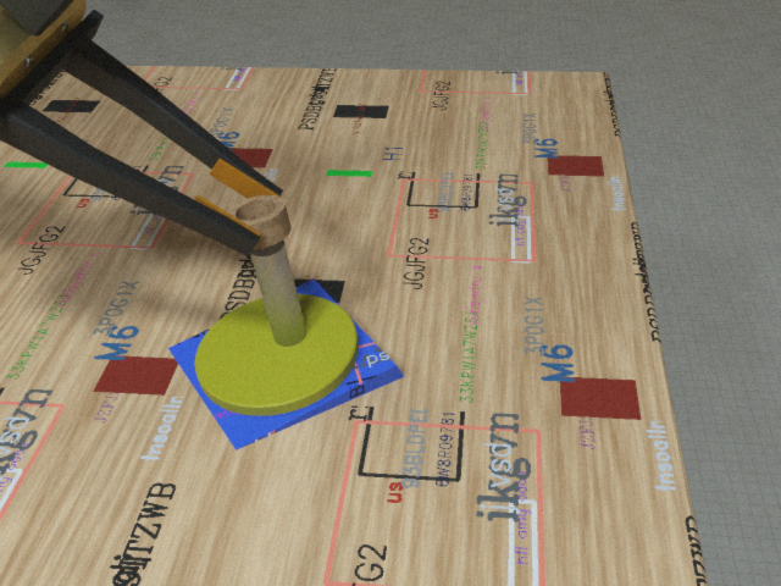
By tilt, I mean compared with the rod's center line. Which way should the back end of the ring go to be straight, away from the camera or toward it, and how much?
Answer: Toward the camera, 6 degrees.
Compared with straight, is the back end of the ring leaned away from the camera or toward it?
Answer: Away from the camera
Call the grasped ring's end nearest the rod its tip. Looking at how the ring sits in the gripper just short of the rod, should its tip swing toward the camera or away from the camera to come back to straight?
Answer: Its tip should swing 6° away from the camera.
